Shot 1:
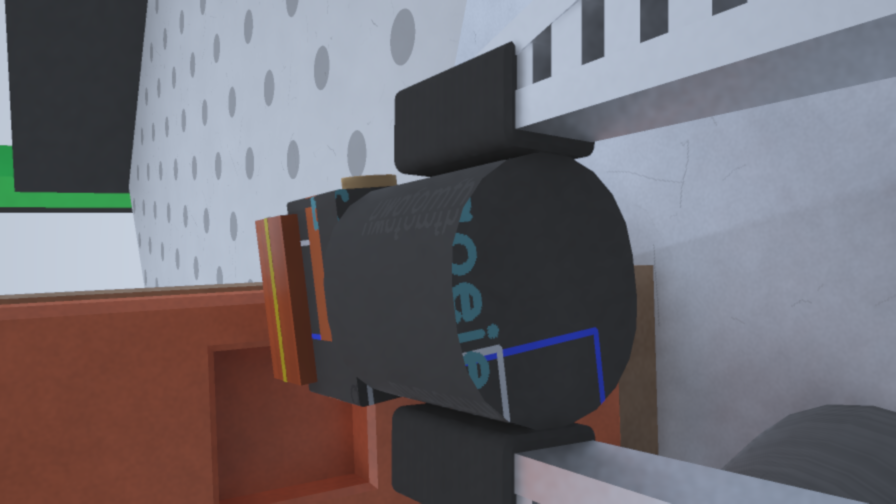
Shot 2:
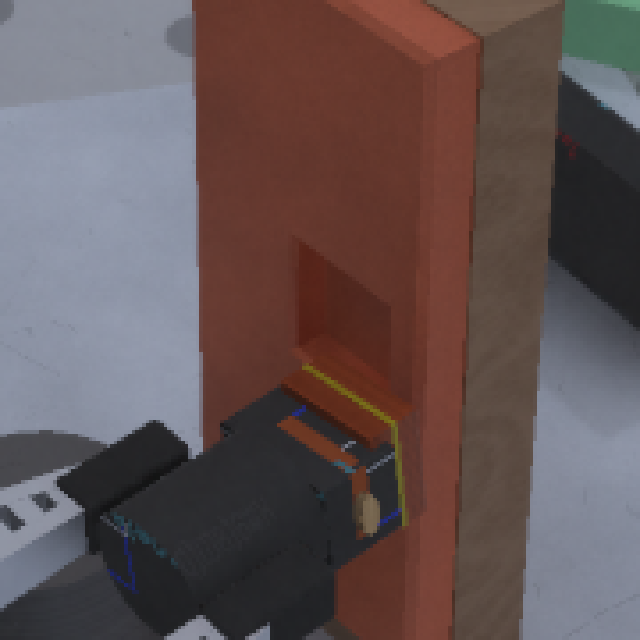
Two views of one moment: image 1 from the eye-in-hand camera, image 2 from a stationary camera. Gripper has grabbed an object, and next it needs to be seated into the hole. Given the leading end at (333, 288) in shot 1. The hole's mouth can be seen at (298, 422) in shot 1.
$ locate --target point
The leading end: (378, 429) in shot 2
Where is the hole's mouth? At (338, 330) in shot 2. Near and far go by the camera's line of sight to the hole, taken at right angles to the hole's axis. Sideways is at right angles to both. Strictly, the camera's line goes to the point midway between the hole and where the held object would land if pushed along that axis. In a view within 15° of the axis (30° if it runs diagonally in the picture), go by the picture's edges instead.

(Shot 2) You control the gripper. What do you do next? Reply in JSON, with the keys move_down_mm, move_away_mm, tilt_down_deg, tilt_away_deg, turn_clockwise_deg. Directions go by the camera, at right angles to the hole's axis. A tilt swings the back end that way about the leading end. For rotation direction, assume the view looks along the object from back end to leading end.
{"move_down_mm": -16.7, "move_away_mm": 10.8, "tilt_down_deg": -3, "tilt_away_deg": -2, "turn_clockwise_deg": 5}
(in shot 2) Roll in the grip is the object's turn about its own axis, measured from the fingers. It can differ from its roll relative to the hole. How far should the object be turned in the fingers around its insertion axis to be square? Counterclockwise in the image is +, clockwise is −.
-8°
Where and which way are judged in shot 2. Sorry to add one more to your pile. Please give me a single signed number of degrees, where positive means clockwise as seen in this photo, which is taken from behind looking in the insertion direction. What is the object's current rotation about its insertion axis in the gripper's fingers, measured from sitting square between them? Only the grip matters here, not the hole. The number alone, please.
-8
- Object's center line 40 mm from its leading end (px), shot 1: (520, 289)
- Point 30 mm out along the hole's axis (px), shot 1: (387, 472)
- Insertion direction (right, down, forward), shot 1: [-0.52, 0.00, 0.86]
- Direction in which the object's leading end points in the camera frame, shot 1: [-0.57, 0.03, 0.82]
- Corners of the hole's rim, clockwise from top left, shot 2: (293, 239), (387, 309), (384, 420), (292, 349)
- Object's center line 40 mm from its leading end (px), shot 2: (173, 565)
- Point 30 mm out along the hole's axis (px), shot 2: (187, 411)
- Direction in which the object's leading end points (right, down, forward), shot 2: [0.68, -0.42, 0.60]
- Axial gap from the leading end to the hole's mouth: 8 mm
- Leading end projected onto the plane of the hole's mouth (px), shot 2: (420, 406)
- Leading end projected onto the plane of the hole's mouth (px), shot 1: (312, 287)
